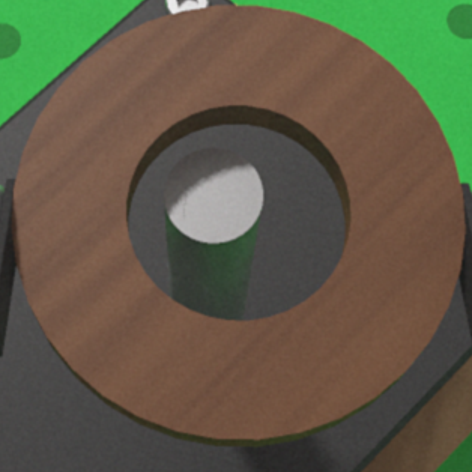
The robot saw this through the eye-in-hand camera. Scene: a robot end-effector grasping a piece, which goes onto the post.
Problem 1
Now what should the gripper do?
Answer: It's lined up and straight, so push it straight on.
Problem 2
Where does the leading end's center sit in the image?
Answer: (236, 225)
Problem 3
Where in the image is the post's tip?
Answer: (213, 194)
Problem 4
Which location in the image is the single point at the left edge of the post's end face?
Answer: (164, 190)
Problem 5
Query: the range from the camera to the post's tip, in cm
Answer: 13.0 cm
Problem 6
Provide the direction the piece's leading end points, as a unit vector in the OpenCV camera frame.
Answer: [-0.01, 0.35, 0.94]
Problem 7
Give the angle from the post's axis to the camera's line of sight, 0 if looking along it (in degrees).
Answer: 17 degrees
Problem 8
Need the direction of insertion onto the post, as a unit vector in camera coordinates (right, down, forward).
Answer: [-0.01, 0.34, 0.94]
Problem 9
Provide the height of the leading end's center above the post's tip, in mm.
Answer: 1 mm
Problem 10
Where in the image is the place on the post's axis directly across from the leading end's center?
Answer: (213, 190)
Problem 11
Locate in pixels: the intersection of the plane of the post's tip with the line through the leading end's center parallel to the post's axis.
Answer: (236, 229)
